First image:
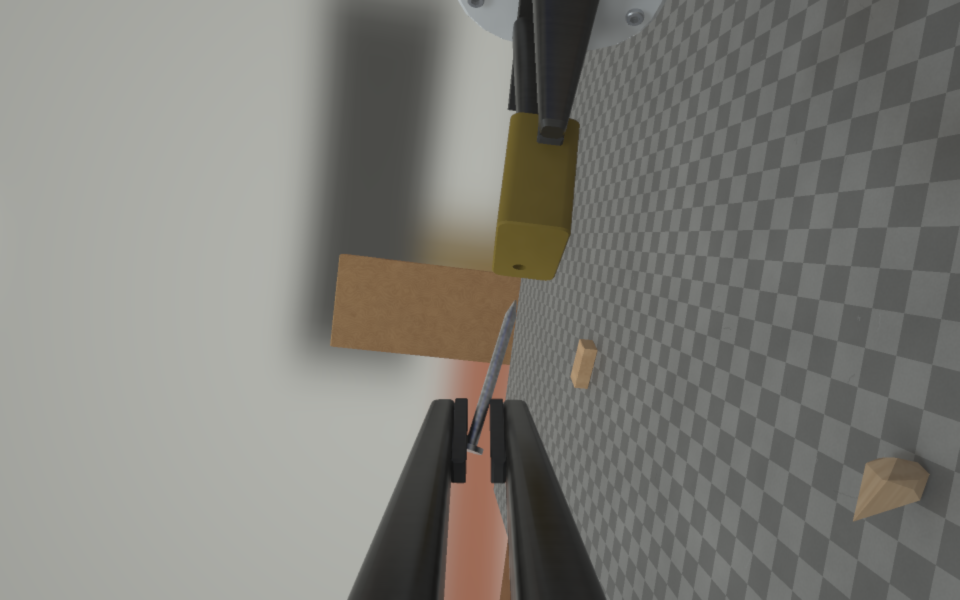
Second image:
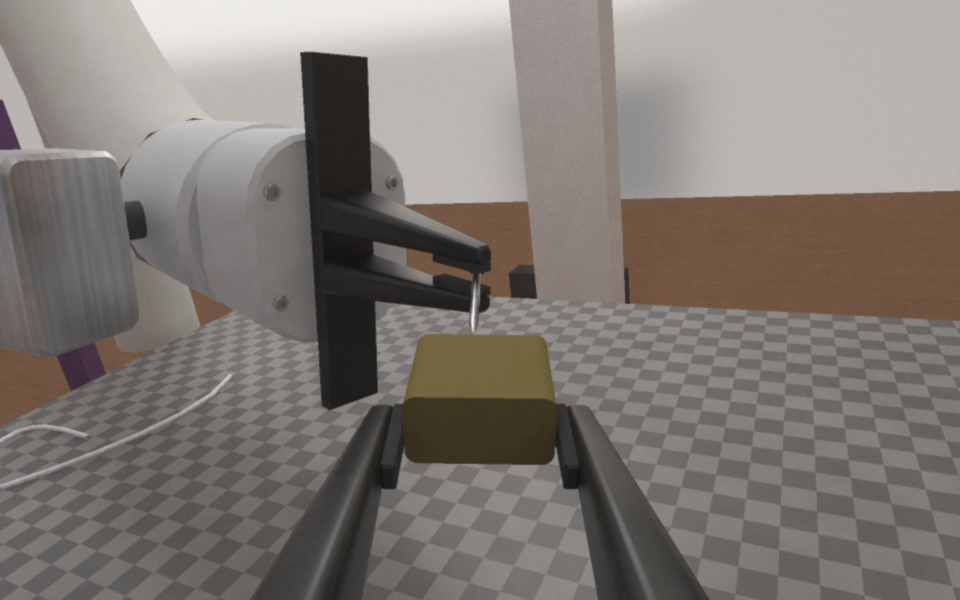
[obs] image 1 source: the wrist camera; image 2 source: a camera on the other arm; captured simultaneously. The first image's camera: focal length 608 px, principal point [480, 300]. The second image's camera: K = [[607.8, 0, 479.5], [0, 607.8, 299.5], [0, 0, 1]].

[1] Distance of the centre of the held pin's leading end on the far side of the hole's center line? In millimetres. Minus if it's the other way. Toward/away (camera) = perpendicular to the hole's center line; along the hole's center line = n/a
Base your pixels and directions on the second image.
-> -0.5
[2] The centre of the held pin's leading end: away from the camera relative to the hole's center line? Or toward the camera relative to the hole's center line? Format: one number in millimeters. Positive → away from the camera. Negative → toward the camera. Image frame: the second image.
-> -0.5
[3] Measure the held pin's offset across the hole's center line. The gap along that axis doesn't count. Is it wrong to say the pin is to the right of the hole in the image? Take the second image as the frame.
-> Yes
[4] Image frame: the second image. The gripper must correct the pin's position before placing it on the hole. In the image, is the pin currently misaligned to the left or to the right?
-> To the left
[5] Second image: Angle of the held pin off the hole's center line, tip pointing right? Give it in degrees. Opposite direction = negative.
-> 0
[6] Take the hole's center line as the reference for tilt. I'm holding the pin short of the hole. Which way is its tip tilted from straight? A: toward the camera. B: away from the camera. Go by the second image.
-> B
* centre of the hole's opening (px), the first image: [519, 267]
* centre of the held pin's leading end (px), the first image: [515, 300]
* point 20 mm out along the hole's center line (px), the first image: [509, 358]
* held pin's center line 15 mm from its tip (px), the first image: [492, 374]
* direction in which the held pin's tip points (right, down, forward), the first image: [0.30, -0.90, 0.31]
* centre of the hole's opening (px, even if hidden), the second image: [515, 359]
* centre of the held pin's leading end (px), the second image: [473, 333]
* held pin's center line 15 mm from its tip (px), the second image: [475, 296]
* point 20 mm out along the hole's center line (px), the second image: [512, 317]
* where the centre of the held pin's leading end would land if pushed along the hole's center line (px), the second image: [471, 356]
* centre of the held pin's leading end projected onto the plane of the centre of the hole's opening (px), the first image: [521, 249]
